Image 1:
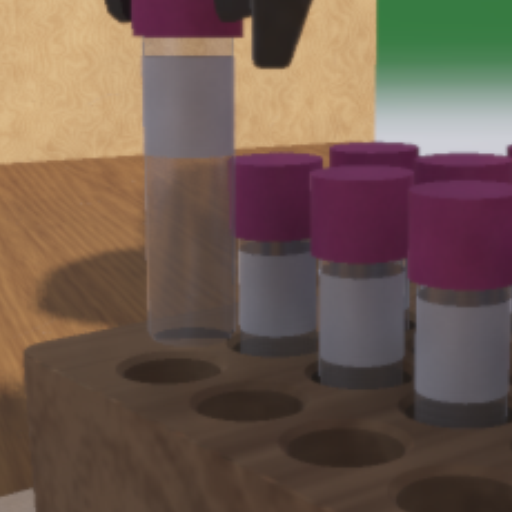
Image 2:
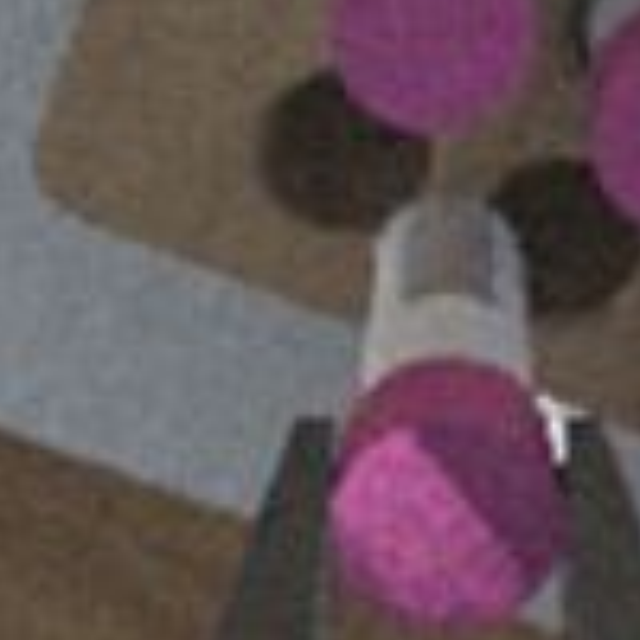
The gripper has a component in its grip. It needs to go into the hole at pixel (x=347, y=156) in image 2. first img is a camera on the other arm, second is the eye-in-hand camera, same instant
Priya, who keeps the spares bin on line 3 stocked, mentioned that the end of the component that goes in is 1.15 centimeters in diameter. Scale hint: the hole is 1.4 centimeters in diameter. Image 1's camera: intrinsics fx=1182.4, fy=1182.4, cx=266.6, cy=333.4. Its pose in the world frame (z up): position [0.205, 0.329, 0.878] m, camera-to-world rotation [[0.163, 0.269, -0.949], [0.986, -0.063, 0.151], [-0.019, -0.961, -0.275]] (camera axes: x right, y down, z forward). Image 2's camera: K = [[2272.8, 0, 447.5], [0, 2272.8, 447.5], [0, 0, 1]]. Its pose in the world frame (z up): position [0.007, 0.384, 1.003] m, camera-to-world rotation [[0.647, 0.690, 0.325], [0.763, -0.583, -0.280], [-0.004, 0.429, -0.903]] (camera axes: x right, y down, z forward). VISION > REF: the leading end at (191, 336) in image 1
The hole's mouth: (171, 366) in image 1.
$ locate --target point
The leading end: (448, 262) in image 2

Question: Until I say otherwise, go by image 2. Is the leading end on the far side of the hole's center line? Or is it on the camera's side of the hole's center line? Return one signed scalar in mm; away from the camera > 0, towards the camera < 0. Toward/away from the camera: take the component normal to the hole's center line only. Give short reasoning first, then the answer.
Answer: Image 2: leading end at (448, 262), hole at (347, 156)
Image 1: leading end at (191, 336), hole at (171, 366)
Let g be the gap along the axis, d the offset away from image 2's camera, and s the offset to the right in image 2
s ≈ 8.6 mm
In image 2 it looks 7.1 mm out along the axis: 0.31 g + 0.95 d - 0.07 s = 7.1
In image 1 it looks 3.8 mm out along the axis: 0.95 g - 0.23 d - 0.19 s = 3.8
Solving: g = 7.1 mm, d = 5.8 mm
Answer: +5.8
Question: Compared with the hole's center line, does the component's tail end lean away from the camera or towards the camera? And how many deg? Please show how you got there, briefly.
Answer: If it were straight, the component would be seen about 21° from end-on
It's seen about 19° from end-on
Its tail end leans 21 - 19 = 2° towards the camera, so its leading end points away from the camera
Answer: towards, 2°
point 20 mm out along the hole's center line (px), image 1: (165, 227)
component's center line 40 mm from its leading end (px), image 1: (187, 24)
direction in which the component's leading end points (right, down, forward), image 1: [0.00, 0.97, 0.25]
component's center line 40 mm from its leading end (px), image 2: (448, 466)
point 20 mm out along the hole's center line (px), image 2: (335, 242)
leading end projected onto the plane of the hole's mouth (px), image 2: (448, 231)
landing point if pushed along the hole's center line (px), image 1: (193, 387)
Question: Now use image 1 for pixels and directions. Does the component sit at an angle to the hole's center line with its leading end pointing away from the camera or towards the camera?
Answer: towards
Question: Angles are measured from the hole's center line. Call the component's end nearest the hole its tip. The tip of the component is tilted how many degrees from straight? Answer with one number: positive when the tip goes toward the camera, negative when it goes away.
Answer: +2°
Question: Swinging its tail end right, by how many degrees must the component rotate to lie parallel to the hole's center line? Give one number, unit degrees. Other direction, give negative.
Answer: -1
